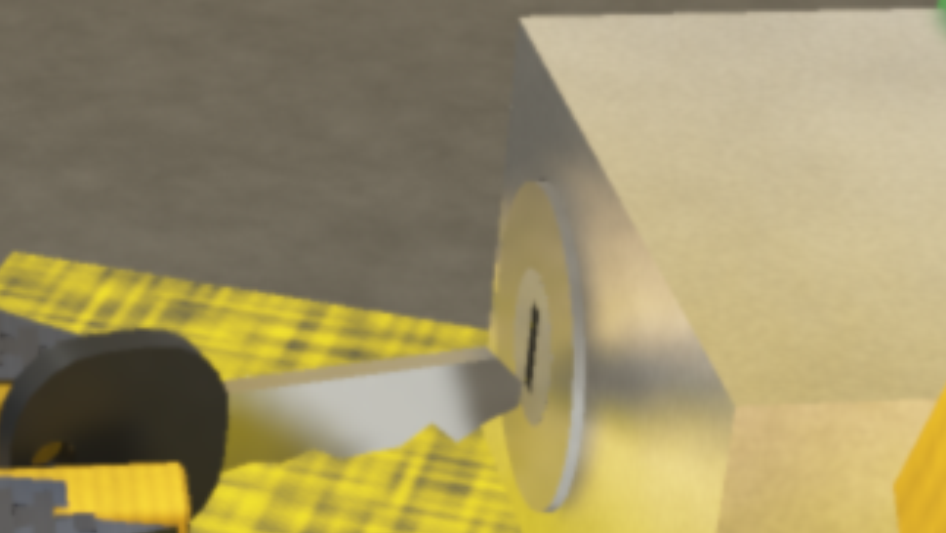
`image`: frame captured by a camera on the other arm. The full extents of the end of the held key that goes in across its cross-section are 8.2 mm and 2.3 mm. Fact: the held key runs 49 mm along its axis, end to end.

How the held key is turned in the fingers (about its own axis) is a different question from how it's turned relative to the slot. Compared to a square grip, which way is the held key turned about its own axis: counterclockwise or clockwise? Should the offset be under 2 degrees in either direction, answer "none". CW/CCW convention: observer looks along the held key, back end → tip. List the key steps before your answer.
Across its tip, its midline runs from (512, 400) to (516, 376)
Square in the fingers, that would run from (510, 399) to (517, 378)
So it's rolled about 14° counterclockwise
Final answer: Counterclockwise
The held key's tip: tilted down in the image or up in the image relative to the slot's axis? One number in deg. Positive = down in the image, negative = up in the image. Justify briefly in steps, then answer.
Tip at (514, 388)
30 mm back along its center line: (210, 430)
If it were straight, that would be at (181, 400)
The difference has a component of 29.6 px down in the image
At about 11.52 px/mm, that's 29.6 / 11.52 = 2.6 mm
Its back end leans asin(2.6 / 30) = 5° that way, so its tip points up in the image
Final answer: -5
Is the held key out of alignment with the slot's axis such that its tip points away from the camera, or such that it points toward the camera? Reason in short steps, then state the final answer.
If it were straight, the held key would be seen about 77° from end-on
It's seen about 60° from end-on
Its back end leans 77 - 60 = 17° toward the camera, so its tip points away from the camera
Final answer: Away
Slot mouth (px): (532, 347)
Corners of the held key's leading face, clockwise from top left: (509, 370), (522, 382), (518, 406), (505, 394)
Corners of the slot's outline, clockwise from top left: (533, 299), (539, 312), (531, 395), (525, 381)
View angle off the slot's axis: 77 degrees
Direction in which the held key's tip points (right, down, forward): [0.91, -0.14, 0.39]
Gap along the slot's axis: 1.9 mm
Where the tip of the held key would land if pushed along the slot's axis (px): (535, 388)
